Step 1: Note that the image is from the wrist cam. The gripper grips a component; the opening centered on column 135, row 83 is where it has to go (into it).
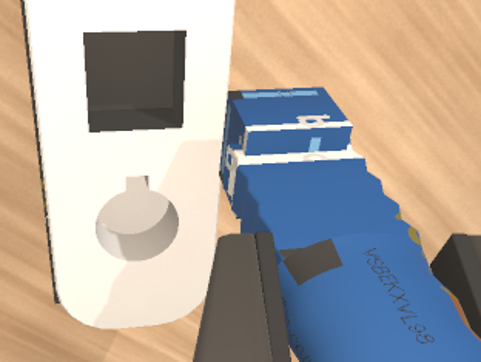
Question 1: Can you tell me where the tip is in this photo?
(267, 130)
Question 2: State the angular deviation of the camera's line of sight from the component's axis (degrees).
34.9°
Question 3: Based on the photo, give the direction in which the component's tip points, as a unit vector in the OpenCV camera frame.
[-0.16, -0.67, 0.72]
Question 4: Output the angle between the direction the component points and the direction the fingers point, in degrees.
15.4°
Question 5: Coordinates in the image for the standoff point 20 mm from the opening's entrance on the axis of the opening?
(154, 127)
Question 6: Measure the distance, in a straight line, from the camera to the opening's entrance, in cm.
10.5 cm
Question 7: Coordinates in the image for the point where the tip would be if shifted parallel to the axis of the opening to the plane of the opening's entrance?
(256, 116)
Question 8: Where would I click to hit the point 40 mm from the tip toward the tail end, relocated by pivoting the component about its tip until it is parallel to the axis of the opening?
(372, 260)
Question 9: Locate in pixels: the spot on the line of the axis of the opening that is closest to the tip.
(141, 96)
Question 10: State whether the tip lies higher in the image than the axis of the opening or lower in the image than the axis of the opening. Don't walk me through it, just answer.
lower
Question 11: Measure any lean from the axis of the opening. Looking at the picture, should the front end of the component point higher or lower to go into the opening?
lower
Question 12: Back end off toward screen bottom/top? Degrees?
Toward screen bottom, 7.7°
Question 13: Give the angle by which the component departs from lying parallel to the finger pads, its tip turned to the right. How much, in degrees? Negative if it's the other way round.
-7.4
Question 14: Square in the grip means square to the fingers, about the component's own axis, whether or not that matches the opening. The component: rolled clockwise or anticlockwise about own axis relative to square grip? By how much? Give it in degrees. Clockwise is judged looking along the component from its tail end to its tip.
0.0°
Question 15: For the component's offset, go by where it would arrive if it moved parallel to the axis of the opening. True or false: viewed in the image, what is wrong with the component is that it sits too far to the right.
True
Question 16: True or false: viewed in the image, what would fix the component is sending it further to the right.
False
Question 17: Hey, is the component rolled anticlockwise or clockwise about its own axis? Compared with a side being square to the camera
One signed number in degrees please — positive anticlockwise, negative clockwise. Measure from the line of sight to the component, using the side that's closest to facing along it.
-32.6
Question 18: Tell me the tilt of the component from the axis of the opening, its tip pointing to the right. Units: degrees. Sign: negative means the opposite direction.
0.9
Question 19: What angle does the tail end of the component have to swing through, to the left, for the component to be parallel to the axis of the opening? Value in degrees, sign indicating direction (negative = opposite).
-0.9
